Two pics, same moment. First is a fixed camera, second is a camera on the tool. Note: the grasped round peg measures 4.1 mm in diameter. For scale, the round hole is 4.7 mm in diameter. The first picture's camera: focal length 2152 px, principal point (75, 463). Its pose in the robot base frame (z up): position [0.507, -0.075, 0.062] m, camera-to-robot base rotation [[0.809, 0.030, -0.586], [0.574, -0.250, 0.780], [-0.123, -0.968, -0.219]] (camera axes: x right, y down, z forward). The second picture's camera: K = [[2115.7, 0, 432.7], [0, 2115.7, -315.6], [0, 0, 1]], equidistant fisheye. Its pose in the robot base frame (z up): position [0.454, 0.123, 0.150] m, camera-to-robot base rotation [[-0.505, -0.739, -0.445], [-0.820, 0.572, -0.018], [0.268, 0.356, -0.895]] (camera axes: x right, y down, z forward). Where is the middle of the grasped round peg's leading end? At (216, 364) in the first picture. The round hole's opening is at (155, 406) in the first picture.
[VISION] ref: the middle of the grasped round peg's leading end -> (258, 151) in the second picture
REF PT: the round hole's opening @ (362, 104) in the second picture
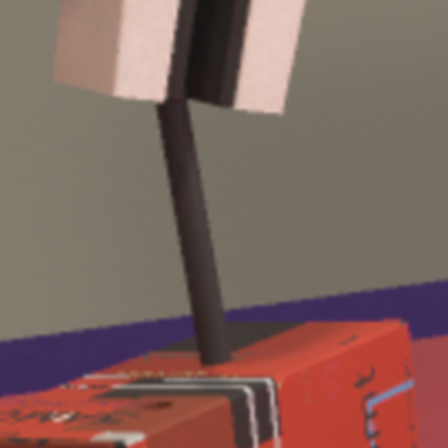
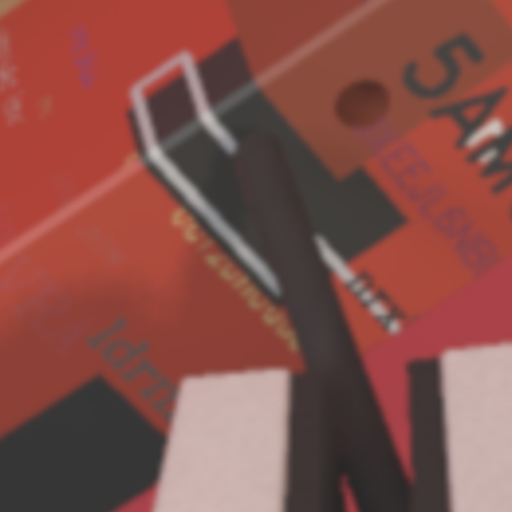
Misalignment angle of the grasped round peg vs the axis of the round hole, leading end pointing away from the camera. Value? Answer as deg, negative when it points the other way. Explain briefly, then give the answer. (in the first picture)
If it were straight, the grasped round peg would be seen about 80° from end-on
It's seen about 84° from end-on
Its back end leans 84 - 80 = 4° away from the camera, so its leading end points towards the camera
So: -4
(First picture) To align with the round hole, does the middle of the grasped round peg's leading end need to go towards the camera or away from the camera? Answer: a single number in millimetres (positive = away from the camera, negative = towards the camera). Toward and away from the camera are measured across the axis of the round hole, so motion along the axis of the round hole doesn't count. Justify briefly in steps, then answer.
The first picture: leading end at (216, 364), round hole at (155, 406)
The second picture: leading end at (258, 151), round hole at (362, 104)
Let g be the gap along the axis, d the offset away from the first picture's camera, and s the offset to the right in the first picture
s ≈ 8.3 mm
In the first picture it looks 4.4 mm out along the axis: 0.98 g + 0.2 d = 4.4
In the second picture it looks -9.2 mm across the axis (right is positive): -0.7 d - 0.72 s = -9.2
Solving: g = 3.5 mm, d = 4.6 mm
So: -4.6
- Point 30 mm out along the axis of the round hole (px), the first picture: (126, 169)
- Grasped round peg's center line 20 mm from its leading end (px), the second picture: (318, 321)
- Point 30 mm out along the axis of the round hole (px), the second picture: (465, 326)
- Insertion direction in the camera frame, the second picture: [-0.27, -0.36, 0.90]
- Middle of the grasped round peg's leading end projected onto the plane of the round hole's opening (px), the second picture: (249, 127)
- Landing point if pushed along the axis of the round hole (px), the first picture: (219, 391)
